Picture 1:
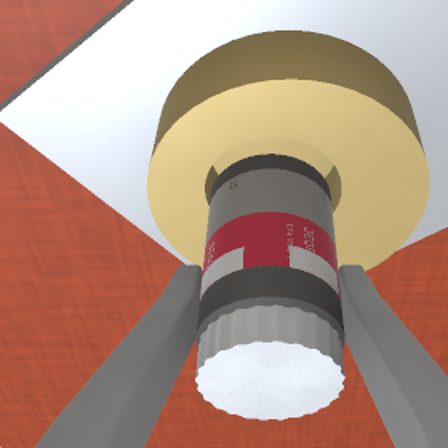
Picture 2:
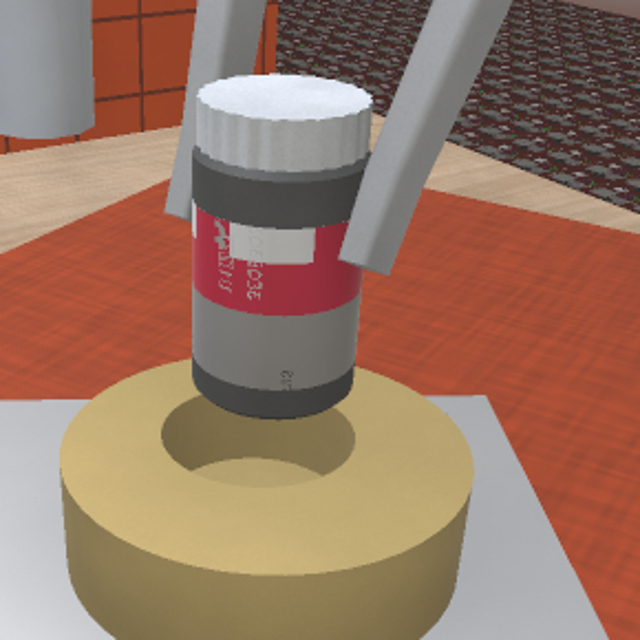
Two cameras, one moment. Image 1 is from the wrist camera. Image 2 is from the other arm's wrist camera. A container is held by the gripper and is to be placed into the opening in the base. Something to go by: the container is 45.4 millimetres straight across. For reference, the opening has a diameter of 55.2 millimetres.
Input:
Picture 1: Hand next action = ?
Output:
Shift the container 8.3 mm further from the camera. Then push it straight in.
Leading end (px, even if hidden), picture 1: [270, 197]
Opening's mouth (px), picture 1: [273, 192]
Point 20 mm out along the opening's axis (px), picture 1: [273, 227]
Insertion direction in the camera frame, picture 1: [0.00, -0.71, 0.71]
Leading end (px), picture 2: [272, 382]
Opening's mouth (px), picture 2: [258, 433]
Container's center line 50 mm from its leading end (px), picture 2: [279, 213]
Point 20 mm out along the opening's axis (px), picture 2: [260, 370]
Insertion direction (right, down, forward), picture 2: [-0.02, 0.84, 0.54]
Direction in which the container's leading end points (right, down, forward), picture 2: [-0.02, 0.84, 0.54]
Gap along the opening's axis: 12.2 mm
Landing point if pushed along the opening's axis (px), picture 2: [270, 420]
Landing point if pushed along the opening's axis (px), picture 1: [270, 176]
